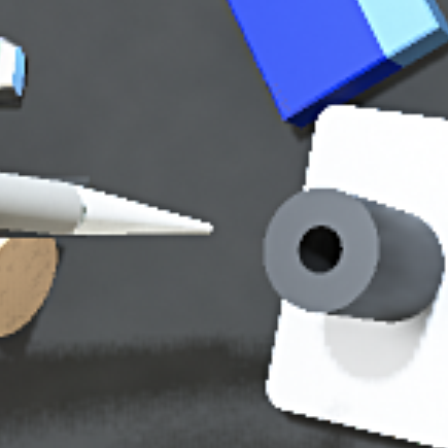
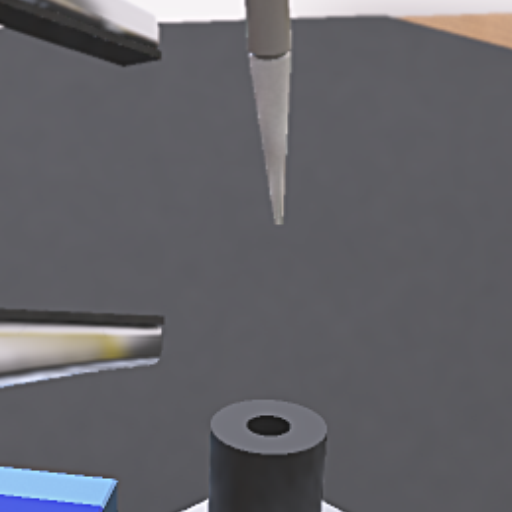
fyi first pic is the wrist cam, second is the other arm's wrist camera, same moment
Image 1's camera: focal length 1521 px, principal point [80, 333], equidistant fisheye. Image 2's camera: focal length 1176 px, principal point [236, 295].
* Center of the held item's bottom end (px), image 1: [208, 228]
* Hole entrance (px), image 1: [320, 249]
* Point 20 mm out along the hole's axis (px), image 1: [265, 237]
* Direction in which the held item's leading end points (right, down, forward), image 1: [0.68, 0.03, 0.73]
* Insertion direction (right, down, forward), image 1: [0.54, 0.04, 0.84]
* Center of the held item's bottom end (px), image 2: [278, 223]
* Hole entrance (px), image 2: [268, 425]
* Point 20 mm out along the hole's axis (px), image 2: [274, 318]
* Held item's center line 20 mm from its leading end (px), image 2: [272, 105]
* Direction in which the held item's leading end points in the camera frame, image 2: [0.07, 0.86, 0.50]
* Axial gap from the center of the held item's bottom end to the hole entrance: 3.69 cm
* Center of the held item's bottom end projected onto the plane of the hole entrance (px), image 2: [268, 427]
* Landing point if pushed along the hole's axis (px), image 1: [316, 252]

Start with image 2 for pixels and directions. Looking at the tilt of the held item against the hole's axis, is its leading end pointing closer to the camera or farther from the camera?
Farther

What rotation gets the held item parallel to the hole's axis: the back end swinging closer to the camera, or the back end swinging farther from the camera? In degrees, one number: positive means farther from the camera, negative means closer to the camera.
9.1

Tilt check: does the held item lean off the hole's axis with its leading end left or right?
Right
